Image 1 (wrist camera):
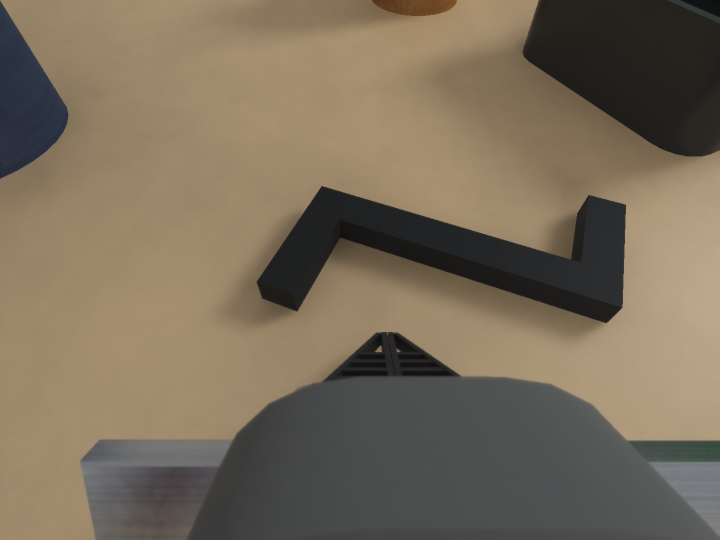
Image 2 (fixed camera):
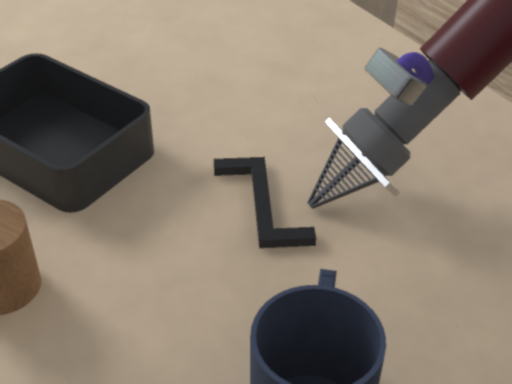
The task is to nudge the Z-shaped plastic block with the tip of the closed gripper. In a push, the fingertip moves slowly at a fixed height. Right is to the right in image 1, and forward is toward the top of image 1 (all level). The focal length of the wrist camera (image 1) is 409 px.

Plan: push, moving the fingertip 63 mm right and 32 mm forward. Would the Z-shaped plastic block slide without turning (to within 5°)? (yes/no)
no

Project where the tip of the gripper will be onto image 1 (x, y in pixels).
(553, 259)

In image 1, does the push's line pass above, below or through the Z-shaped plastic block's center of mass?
Below it
